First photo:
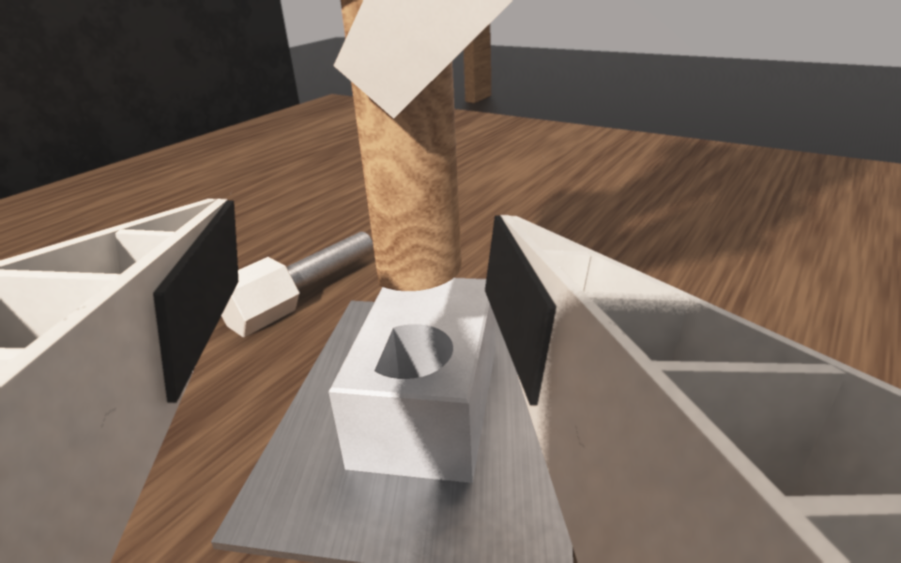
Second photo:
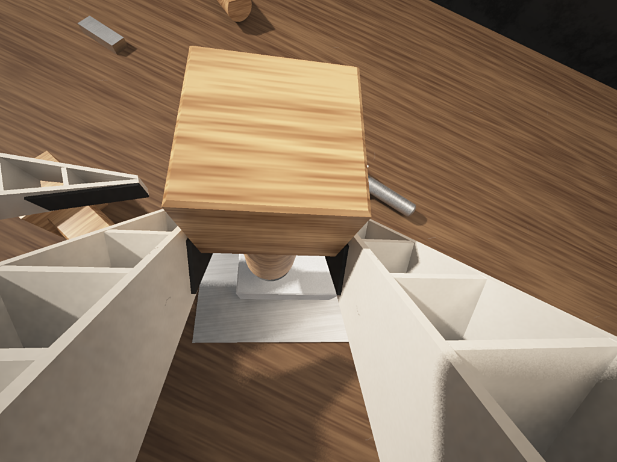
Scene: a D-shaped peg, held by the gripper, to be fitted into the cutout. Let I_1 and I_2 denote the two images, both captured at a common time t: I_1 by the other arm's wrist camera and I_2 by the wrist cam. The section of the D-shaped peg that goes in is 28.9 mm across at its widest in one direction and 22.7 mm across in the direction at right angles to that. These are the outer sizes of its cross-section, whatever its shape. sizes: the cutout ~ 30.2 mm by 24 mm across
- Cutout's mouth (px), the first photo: (409, 349)
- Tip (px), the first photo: (414, 266)
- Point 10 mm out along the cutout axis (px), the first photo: (406, 325)
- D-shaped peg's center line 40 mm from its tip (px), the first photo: (402, 139)
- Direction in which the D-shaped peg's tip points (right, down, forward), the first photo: [0.05, 0.86, 0.52]
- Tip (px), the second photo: (270, 255)
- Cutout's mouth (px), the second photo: (270, 260)
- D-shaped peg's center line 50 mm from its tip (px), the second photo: (271, 227)
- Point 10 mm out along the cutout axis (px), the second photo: (271, 256)
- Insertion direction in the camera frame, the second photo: [-0.15, 0.32, 0.94]
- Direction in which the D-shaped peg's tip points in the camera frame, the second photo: [-0.15, 0.32, 0.94]
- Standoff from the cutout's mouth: 33.1 mm
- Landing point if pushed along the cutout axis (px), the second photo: (269, 267)
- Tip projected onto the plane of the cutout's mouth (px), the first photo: (423, 351)
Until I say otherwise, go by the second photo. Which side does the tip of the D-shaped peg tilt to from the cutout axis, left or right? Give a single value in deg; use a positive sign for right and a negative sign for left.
0.0
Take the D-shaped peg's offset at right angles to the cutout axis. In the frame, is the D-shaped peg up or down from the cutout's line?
It's down from the line in the frame.
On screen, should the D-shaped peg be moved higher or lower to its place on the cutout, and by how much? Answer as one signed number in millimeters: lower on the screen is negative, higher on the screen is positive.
+5.0 mm
